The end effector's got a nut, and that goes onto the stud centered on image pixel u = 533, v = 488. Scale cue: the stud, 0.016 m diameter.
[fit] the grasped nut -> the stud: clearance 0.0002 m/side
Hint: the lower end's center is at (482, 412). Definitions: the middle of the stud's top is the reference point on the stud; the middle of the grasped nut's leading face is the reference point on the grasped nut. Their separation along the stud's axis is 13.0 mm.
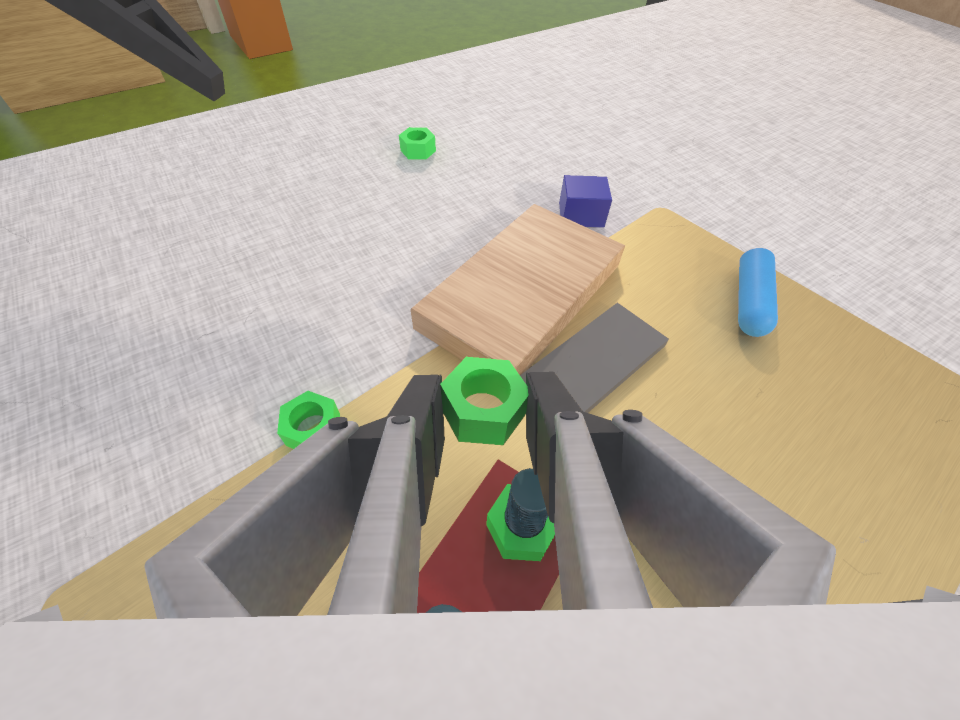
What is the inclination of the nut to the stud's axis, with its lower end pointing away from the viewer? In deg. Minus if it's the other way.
-5.2
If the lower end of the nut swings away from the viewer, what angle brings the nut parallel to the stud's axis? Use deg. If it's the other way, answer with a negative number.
5.2
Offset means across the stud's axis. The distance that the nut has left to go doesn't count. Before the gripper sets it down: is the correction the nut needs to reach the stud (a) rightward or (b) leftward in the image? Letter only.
a
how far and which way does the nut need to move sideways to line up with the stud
21.1 mm right
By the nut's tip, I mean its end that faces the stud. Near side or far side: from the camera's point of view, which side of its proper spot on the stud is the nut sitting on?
Far side
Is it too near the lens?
No
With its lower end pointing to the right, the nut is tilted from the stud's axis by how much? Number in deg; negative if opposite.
-1.6
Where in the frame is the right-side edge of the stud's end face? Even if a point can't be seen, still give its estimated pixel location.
(554, 492)
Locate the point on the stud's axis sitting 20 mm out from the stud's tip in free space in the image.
(540, 464)
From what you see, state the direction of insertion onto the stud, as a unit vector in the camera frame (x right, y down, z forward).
[-0.02, 0.59, 0.80]
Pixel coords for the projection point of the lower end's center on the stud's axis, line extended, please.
(538, 473)
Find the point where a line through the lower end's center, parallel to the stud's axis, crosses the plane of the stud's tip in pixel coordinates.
(482, 429)
